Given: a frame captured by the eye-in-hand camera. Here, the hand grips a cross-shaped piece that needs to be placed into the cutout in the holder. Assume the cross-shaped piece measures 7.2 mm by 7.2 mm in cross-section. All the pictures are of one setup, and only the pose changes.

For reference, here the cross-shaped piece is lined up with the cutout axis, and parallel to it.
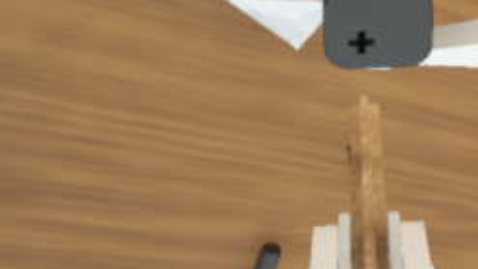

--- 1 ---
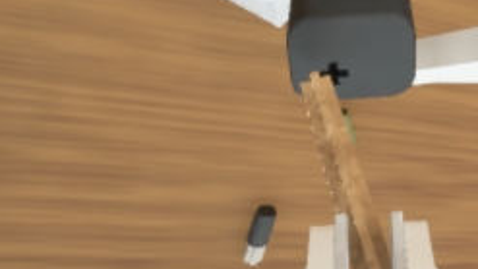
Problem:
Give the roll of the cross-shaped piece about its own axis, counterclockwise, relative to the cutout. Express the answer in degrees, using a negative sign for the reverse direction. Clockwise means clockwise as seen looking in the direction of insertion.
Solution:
3
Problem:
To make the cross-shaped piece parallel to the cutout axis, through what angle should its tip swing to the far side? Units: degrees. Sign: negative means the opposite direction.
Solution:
8
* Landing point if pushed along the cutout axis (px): [315, 61]
